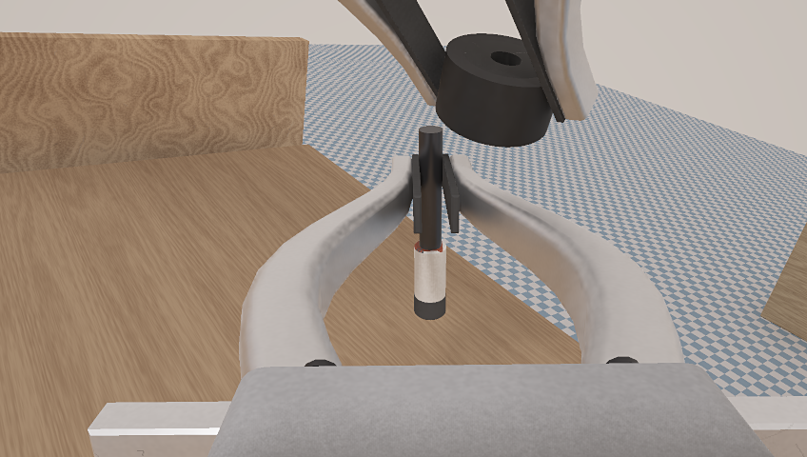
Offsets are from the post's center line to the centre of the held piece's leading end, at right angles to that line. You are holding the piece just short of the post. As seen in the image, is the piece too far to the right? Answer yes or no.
Yes
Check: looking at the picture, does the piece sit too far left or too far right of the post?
Too far right
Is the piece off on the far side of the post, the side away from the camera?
No
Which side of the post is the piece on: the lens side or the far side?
the lens side
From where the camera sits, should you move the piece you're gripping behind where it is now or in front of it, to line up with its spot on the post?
Behind
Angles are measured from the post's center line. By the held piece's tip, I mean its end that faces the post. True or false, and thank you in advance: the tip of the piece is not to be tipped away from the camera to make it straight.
True
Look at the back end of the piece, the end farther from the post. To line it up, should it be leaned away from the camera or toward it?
Away
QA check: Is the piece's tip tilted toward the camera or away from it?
The tip is tilted 12° away from the camera.
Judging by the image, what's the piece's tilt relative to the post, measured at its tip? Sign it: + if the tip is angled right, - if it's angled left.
-10°
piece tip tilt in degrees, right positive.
-10
